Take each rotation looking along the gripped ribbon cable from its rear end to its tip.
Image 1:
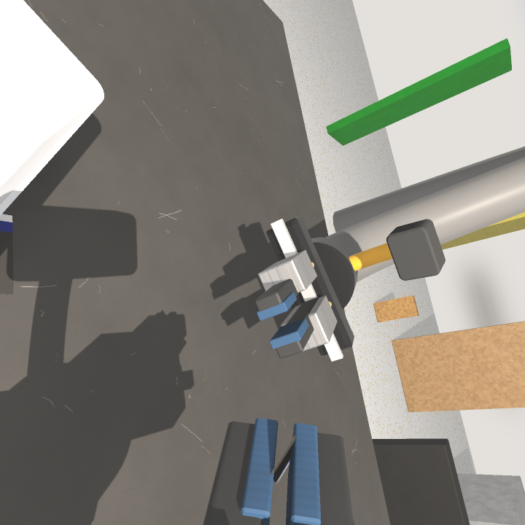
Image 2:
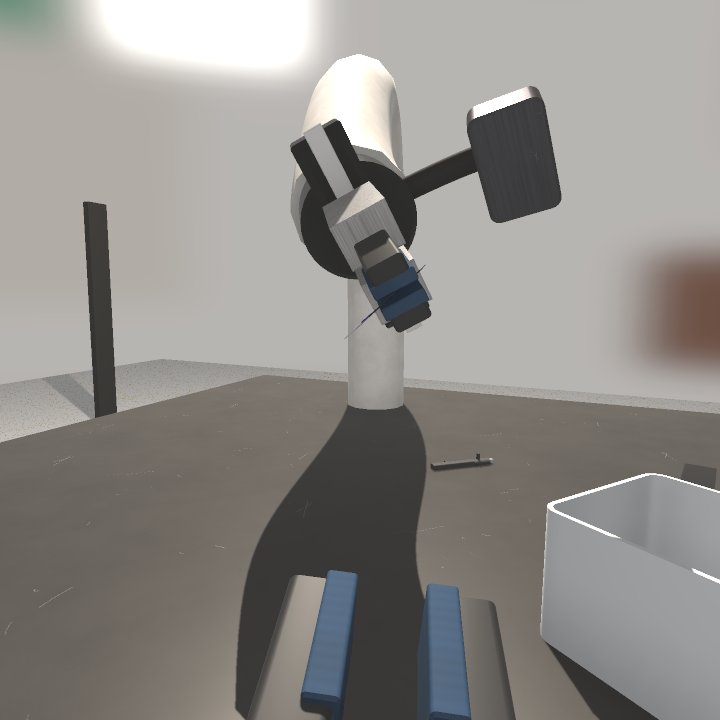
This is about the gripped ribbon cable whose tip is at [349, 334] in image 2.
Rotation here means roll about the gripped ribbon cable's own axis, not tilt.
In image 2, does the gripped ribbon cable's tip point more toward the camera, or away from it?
toward

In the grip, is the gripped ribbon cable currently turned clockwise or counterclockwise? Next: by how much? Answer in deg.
clockwise, 28.7°

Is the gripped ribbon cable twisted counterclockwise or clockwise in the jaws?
clockwise

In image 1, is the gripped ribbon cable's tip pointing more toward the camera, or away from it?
away
